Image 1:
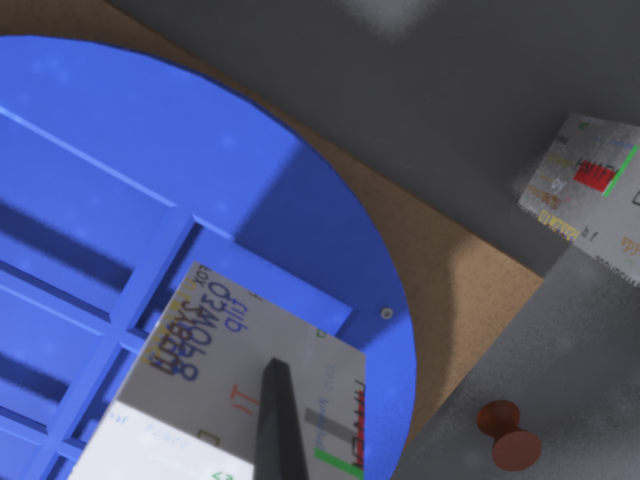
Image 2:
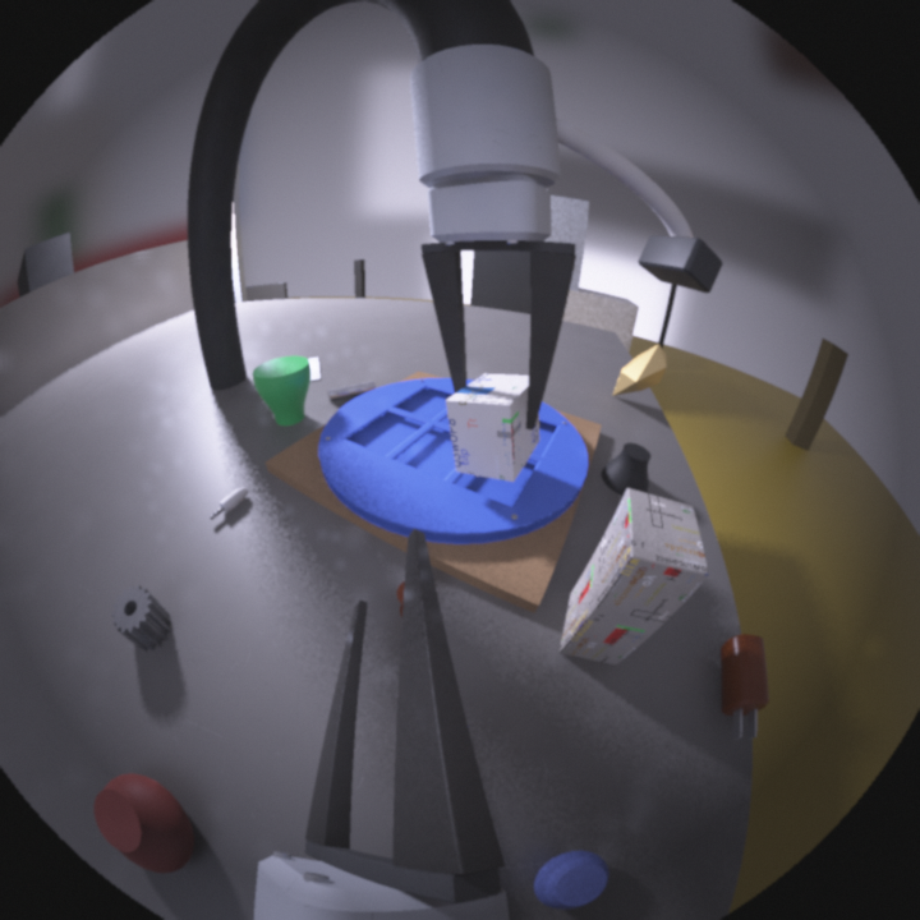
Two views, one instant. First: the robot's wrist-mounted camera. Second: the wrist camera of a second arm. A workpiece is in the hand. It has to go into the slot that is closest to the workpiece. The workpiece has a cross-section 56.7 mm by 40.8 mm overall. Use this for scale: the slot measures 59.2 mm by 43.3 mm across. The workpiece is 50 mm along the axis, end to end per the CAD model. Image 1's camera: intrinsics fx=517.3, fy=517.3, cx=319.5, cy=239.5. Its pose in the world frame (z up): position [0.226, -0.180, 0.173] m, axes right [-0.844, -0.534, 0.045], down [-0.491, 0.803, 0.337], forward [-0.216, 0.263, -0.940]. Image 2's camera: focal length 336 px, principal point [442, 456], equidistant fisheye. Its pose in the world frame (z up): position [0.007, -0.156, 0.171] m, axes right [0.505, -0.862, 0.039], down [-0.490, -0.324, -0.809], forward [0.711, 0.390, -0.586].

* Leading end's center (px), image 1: [250, 352]
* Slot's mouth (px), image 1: [244, 319]
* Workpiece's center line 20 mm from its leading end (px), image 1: [235, 403]
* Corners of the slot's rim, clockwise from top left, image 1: [194, 221], [354, 310], [287, 404], [132, 328]
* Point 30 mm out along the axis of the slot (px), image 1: [234, 371]
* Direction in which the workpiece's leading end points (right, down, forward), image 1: [0.09, -0.50, 0.86]
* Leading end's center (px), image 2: [500, 455]
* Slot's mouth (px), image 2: [499, 471]
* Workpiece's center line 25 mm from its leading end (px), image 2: [498, 423]
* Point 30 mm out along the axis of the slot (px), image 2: [505, 437]
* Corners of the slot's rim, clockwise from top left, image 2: [489, 443], [538, 461], [512, 506], [454, 483]
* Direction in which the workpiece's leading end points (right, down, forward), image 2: [0.14, 0.87, 0.47]
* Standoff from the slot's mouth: 16.5 mm
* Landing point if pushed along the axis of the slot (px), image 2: [497, 474]
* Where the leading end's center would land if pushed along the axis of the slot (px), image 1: [254, 325]
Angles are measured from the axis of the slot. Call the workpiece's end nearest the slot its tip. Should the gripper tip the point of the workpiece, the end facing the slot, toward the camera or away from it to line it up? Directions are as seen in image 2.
Away from it
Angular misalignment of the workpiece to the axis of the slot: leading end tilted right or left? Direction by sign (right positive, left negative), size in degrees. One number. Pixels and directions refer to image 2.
12
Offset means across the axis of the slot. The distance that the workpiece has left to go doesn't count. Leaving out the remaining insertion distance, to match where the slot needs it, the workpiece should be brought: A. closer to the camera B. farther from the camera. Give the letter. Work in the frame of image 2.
B
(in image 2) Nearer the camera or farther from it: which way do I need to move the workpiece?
Farther from it.
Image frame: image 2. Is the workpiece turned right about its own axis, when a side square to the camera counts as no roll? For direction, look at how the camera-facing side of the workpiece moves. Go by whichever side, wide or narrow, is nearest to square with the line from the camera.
No
